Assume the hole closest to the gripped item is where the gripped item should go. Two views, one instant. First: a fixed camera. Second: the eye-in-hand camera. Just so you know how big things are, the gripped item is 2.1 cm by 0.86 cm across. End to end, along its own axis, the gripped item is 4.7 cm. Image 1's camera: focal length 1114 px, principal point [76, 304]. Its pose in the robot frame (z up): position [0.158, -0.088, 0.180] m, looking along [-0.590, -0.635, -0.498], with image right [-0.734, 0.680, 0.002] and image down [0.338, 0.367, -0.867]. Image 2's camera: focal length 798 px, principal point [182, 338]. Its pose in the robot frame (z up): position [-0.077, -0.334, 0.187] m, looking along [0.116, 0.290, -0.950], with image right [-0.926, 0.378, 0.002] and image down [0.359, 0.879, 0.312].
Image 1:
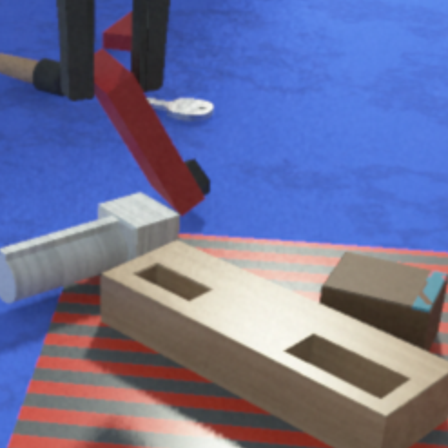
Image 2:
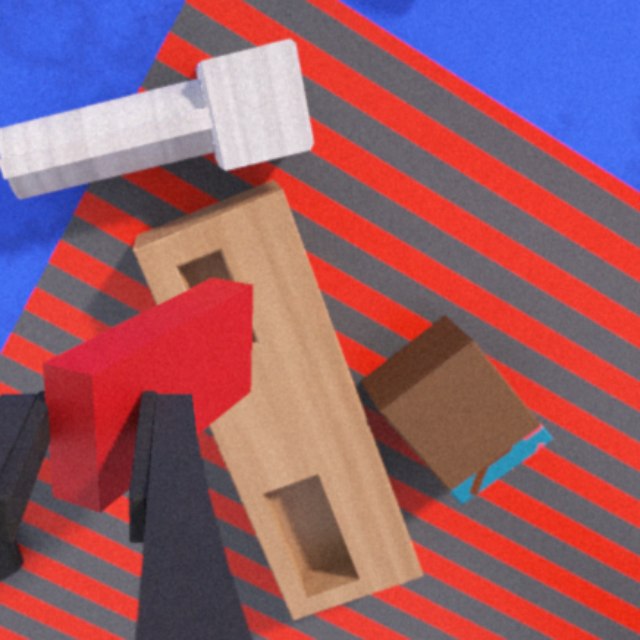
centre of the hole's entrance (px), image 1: [172, 281]
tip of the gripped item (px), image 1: [177, 192]
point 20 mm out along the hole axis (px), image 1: [175, 221]
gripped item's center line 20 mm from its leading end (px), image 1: [148, 143]
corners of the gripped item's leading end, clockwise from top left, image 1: [151, 186], [173, 169], [205, 198], [181, 216]
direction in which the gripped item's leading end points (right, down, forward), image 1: [0.47, 0.63, 0.62]
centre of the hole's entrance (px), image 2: [217, 305]
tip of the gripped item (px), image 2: [231, 335]
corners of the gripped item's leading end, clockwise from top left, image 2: [211, 277], [253, 284], [251, 391], [211, 382]
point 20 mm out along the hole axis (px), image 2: [222, 333]
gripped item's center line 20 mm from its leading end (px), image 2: [175, 372]
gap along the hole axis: 28.3 mm
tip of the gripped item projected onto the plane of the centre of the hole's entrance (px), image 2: [223, 295]
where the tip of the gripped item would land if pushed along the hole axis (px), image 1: [173, 277]

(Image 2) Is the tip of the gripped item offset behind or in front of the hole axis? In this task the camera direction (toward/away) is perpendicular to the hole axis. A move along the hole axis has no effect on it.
in front

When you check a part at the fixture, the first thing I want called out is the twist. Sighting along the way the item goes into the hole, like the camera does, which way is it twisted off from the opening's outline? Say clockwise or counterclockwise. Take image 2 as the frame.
clockwise

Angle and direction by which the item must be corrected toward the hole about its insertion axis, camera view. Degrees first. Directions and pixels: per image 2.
22.2° counterclockwise

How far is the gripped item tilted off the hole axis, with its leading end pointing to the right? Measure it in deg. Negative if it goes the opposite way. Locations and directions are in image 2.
31.3

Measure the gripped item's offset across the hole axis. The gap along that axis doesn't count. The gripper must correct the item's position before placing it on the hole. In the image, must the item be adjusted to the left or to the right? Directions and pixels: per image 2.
To the left

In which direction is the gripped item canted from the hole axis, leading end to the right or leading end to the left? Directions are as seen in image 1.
right

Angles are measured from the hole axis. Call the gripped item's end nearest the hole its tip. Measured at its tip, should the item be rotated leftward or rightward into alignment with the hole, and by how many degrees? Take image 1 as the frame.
Leftward, 26.6°
